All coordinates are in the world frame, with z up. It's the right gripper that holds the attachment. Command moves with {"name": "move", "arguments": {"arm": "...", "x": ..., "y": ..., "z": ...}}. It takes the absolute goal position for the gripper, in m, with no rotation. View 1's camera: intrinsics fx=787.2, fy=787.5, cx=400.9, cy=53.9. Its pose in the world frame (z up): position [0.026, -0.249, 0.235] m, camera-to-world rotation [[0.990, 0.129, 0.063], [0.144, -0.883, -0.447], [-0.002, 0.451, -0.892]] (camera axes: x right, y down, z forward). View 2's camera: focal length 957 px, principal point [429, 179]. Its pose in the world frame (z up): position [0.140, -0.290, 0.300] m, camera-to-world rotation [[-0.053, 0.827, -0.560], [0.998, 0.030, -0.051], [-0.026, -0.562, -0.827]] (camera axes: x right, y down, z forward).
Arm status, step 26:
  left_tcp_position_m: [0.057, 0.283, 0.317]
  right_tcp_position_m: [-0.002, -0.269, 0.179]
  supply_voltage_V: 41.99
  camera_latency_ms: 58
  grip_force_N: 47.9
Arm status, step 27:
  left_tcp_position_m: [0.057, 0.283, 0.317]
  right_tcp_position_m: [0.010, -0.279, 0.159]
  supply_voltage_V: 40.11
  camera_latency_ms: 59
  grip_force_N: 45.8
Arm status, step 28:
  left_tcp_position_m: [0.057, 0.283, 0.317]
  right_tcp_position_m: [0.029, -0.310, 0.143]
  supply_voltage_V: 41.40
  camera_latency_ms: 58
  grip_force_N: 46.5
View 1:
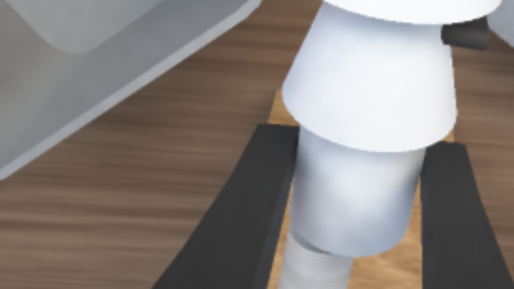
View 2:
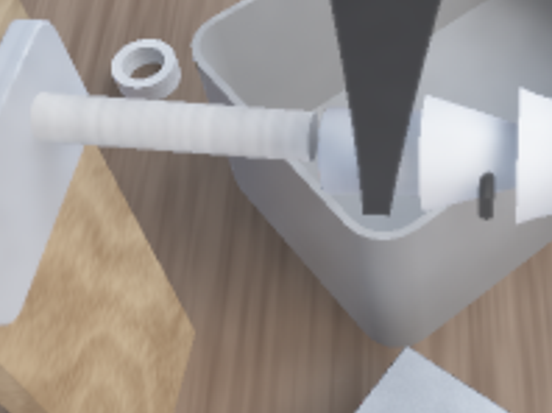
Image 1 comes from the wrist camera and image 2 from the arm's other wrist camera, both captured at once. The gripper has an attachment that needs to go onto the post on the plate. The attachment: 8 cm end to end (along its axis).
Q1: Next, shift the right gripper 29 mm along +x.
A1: {"name": "move", "arguments": {"arm": "right", "x": 0.058, "y": -0.310, "z": 0.143}}

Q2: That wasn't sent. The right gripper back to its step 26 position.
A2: {"name": "move", "arguments": {"arm": "right", "x": -0.002, "y": -0.269, "z": 0.179}}
